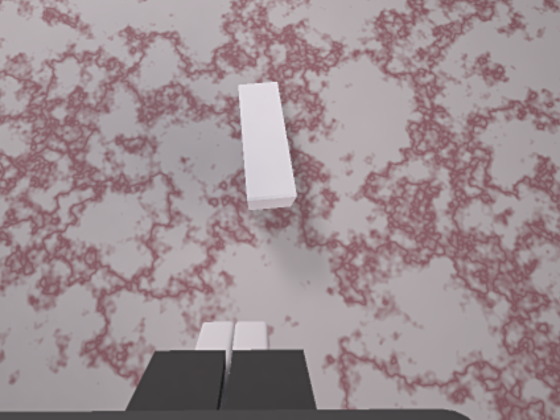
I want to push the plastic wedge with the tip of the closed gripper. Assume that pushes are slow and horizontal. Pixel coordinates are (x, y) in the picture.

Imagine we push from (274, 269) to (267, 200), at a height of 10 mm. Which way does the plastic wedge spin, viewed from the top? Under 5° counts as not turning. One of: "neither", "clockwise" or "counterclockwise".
neither
